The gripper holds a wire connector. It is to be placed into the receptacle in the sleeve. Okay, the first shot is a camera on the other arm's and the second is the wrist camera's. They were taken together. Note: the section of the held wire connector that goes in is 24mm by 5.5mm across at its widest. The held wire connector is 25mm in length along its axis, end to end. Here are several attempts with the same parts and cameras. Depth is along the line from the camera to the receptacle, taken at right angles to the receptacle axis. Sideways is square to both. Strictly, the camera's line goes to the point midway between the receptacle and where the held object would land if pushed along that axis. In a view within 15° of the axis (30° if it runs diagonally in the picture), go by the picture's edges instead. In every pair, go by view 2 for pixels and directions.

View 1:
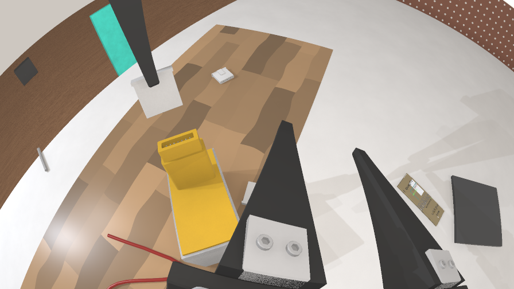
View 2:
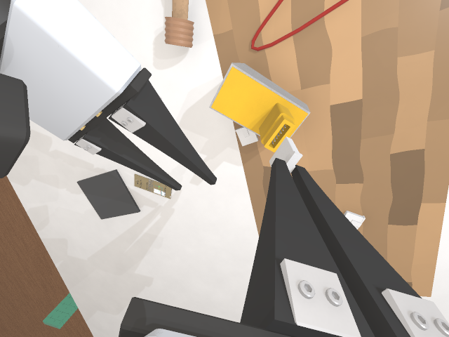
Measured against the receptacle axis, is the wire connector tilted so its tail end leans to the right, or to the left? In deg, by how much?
2° right
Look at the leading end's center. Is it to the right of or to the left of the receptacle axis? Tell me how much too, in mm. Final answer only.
2.9 mm left
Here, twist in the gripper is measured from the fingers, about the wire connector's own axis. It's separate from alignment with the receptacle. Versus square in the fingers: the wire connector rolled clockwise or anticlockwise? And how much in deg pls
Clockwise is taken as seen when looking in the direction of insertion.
6° clockwise
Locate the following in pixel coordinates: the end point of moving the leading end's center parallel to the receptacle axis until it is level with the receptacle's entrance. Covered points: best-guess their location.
[275, 135]
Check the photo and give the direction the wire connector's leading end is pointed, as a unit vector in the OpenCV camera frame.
[0.01, -0.56, 0.83]

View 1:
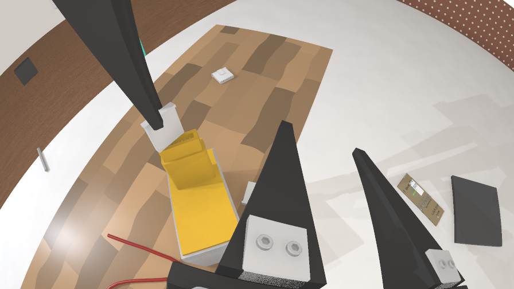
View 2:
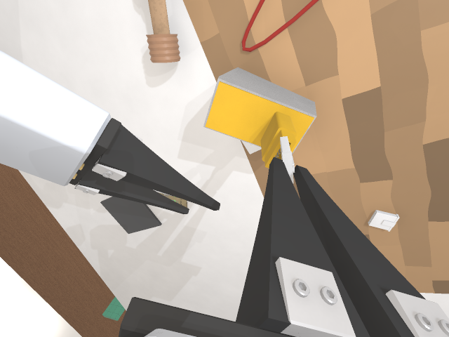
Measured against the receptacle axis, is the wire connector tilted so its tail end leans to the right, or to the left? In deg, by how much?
2° left
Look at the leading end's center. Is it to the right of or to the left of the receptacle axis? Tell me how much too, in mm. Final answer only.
4.0 mm right
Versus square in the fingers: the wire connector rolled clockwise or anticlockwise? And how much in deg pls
32° anticlockwise
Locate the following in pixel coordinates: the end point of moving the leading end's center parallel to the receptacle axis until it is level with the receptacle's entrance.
[284, 150]
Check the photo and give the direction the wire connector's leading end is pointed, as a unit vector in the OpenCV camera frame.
[0.13, -0.58, 0.80]

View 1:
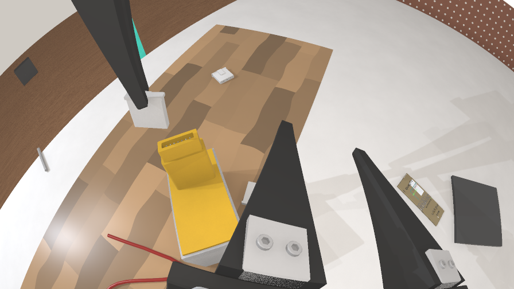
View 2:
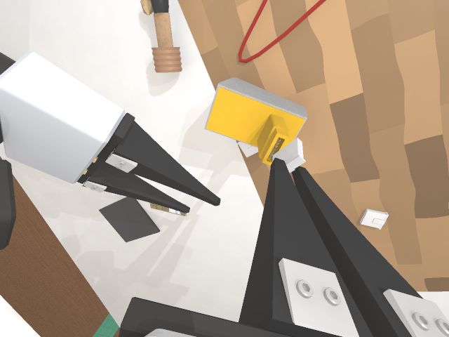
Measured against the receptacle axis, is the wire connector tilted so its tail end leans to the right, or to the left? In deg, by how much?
11° left
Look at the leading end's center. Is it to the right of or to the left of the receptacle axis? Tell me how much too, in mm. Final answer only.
8.9 mm right
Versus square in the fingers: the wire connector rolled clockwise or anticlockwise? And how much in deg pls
21° clockwise
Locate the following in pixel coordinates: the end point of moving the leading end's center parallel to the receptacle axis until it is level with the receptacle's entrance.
[283, 139]
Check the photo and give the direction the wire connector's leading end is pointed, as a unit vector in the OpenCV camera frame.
[0.23, -0.62, 0.75]

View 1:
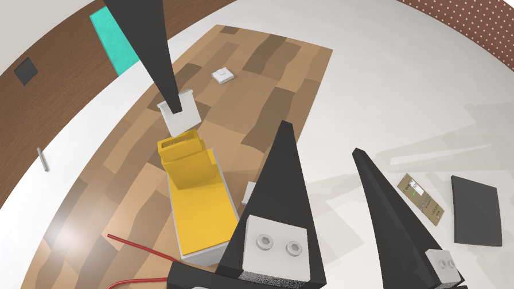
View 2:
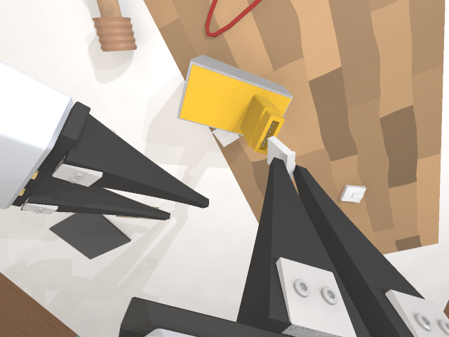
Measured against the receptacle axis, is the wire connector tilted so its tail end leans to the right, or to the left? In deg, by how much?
9° right
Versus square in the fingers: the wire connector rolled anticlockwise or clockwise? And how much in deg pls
28° anticlockwise
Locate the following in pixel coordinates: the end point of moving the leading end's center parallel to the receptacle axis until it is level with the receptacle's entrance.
[269, 147]
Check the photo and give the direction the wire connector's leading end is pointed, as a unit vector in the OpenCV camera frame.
[-0.37, -0.58, 0.72]
